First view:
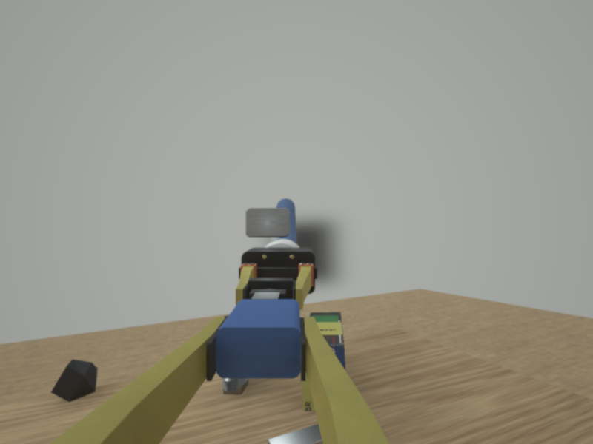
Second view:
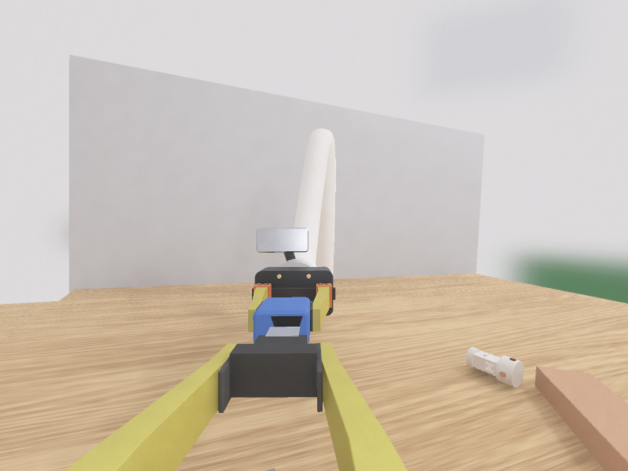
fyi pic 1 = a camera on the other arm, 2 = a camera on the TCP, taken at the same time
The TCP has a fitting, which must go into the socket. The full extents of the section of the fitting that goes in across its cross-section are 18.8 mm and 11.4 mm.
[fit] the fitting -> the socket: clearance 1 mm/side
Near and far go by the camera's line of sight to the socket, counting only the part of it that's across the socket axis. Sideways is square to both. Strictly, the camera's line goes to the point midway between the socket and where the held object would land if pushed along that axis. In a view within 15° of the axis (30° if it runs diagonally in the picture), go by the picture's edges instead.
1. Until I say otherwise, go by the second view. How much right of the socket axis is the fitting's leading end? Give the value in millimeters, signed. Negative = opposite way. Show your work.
Tip at (285, 335), socket at (286, 326)
Gap along the axis ≈ 20.3 mm
Pushed straight in, it lands at (287, 326)
Its miss has a component of 1.1 px right
Scale that way ≈ 1.45 px/mm
Offset = 1.1 / 1.45 = 0.8 mm
So: 0.8
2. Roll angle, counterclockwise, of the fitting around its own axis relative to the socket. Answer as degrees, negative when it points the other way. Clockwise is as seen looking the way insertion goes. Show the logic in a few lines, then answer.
Across its tip, its midline runs from (271, 335) to (299, 335)
Matched to the socket, that would run from (271, 335) to (299, 335)
So it's rolled about 0°
So: 0
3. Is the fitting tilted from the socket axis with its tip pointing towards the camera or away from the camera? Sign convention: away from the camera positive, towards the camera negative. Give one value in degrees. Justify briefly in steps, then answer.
If it were straight, the fitting would be seen about 17° from end-on
It's seen about 17° from end-on
Its back end leans 17 - 17 = 0°
So: 0
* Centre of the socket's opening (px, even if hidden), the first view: (262, 315)
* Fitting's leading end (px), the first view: (264, 306)
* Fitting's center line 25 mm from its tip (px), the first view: (268, 297)
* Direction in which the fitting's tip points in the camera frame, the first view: [0.00, 0.00, -1.00]
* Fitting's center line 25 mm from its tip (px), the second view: (281, 349)
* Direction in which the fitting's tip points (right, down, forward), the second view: [0.00, 0.01, 1.00]
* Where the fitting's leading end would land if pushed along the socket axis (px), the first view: (261, 315)
